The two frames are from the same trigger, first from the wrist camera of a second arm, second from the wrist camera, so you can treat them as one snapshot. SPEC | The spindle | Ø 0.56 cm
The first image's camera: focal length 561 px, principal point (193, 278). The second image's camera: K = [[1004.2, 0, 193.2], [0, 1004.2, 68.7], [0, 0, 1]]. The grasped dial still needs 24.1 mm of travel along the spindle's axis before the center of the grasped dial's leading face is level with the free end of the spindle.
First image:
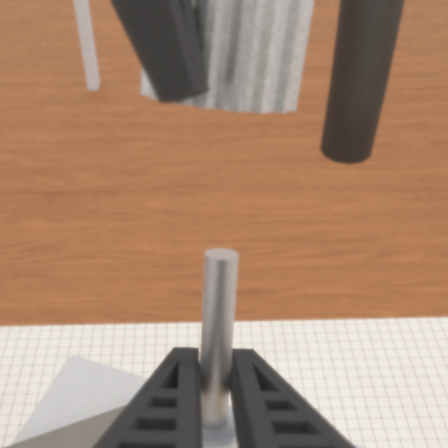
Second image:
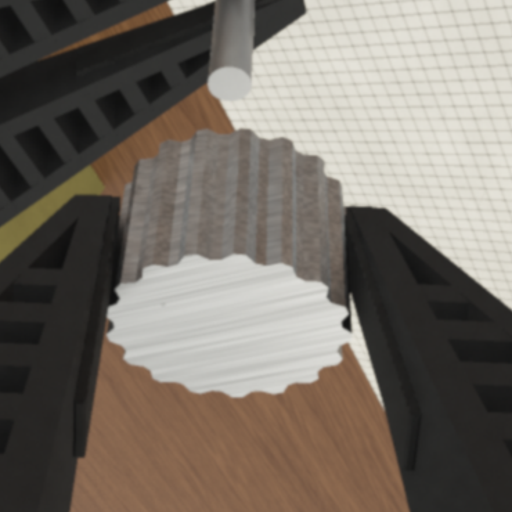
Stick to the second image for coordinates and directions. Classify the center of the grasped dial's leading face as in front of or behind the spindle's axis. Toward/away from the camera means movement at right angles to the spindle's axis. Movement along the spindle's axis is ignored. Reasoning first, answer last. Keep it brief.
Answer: The second image: leading end at (233, 205), spindle at (229, 84)
The first image: leading end at (218, 99), spindle at (221, 253)
Let g be the gap along the axis, d the offset away from the second image's camera, and s the offset to the right in the second image
s ≈ 1.3 mm
In the second image it looks 13.1 mm out along the axis: 0.62 g + 0.78 d - 0.01 s = 13.1
In the first image it looks 23.4 mm out along the axis: 0.94 g - 0.13 d + 0.31 s = 23.4
Solving: g = 24.1 mm, d = -2.4 mm
=> In front

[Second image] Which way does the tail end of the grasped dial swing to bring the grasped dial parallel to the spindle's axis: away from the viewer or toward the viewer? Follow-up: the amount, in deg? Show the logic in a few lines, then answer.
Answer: Leading end at (233, 205)
10 mm back along its center line: (229, 282)
If it were straight, that would be at (230, 277)
The difference has a component of 4.9 px away from the viewer
At about 6.62 px/mm, that's 4.9 / 6.62 = 0.7 mm
Its tail end leans asin(0.7 / 10) = 4° that way, so its leading end points toward the viewer
=> 4 degrees toward

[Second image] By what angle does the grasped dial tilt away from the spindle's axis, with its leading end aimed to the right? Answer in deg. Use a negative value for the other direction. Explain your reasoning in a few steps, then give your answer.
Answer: Leading end at (233, 205)
10 mm back along its center line: (229, 282)
If it were straight, that would be at (230, 277)
The difference has a component of 0.2 px to the left
At about 9.98 px/mm, that's 0.2 / 9.98 = 0.0 mm
Its tail end leans asin(0.0 / 10) = 0° that way
=> 0
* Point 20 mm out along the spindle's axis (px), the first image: (228, 129)
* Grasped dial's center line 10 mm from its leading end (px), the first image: (226, 28)
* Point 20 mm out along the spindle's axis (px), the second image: (222, 194)
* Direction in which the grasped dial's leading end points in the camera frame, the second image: [0.07, -0.67, 0.74]
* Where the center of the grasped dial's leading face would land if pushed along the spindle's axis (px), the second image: (241, 69)
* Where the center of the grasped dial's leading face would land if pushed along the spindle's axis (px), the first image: (211, 248)
